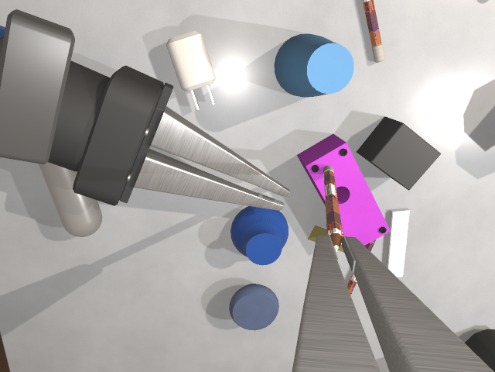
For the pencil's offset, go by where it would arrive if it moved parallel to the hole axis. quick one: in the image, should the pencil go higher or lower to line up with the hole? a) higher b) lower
b
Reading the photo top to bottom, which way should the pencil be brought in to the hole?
Toward the bottom
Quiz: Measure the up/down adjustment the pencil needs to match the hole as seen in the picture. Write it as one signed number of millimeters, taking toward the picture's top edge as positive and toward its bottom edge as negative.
-21.7 mm
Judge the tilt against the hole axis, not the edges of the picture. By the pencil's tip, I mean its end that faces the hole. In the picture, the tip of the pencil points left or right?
right
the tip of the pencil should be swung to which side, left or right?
left
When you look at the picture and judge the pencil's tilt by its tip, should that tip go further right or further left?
The tip should go further left.
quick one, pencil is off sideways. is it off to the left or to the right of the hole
to the left
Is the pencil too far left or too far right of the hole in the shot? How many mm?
Left, 12.1 mm
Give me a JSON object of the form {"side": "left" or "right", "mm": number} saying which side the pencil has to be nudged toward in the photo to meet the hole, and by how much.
{"side": "right", "mm": 12.1}
